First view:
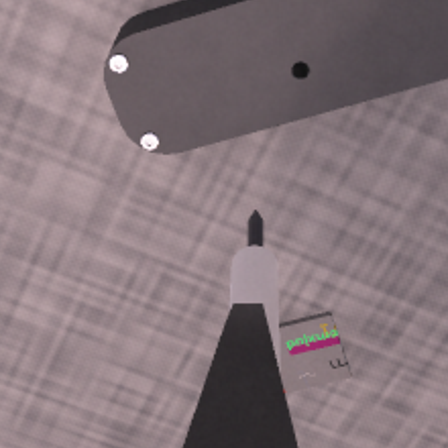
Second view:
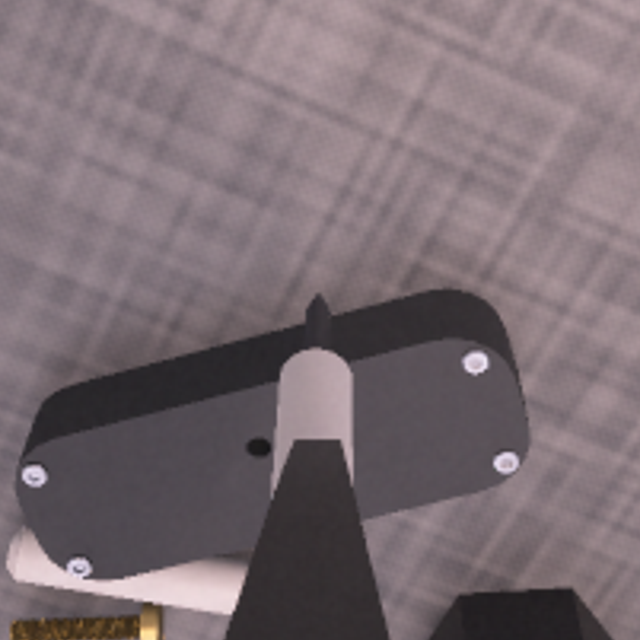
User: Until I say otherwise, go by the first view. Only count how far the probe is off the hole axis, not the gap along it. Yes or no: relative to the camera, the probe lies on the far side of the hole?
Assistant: Yes
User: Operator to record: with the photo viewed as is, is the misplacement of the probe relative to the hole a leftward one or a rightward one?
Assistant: Leftward
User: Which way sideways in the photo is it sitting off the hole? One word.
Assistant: left
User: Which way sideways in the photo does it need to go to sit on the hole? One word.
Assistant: right
